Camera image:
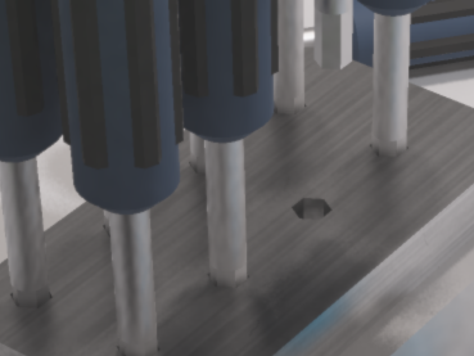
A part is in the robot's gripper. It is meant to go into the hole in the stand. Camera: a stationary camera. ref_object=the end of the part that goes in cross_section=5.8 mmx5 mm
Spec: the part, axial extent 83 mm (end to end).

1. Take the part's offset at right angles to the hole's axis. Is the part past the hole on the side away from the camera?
No

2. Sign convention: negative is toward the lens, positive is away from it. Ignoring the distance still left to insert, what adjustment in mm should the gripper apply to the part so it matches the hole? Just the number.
2.2

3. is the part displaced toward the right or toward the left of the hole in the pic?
toward the right

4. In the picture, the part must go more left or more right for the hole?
More left

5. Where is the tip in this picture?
(332, 62)

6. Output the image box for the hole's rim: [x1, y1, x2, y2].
[292, 197, 331, 219]

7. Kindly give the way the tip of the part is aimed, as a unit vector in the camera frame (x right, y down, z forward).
[-0.02, 0.76, 0.65]

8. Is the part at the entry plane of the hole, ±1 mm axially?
no

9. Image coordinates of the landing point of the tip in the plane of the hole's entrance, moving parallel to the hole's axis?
(332, 217)

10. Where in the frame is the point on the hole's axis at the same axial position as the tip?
(311, 53)

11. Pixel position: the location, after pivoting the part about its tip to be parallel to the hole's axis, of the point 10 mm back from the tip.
(333, 4)
